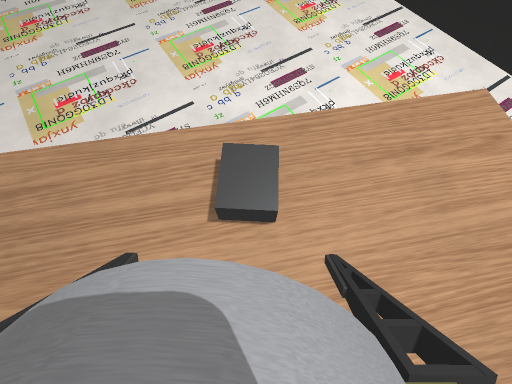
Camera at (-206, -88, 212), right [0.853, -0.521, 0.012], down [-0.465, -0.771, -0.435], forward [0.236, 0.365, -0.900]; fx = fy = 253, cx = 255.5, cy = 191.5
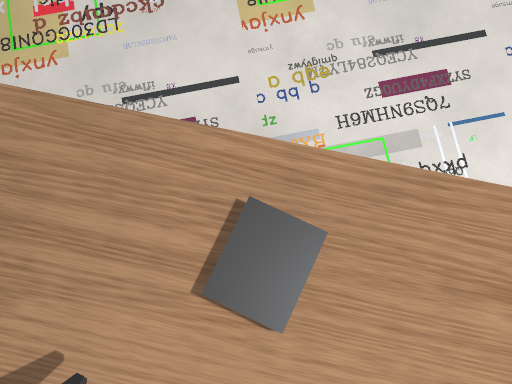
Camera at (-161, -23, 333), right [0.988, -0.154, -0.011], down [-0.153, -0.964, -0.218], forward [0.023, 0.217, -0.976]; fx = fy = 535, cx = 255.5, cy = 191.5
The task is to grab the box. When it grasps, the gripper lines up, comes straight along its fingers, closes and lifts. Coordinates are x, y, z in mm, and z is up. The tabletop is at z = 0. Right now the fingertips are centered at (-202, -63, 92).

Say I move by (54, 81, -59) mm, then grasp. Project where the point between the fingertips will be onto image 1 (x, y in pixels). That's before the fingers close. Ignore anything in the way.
(245, 155)

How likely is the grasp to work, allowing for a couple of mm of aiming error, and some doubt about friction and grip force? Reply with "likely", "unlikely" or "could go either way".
unlikely

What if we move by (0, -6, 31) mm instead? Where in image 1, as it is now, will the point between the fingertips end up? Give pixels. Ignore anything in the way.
(233, 253)

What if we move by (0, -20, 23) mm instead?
(253, 292)

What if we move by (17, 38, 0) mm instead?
(225, 180)

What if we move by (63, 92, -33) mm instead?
(248, 121)

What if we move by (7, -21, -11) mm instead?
(267, 290)

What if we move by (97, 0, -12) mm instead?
(374, 176)

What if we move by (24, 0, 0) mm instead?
(275, 231)
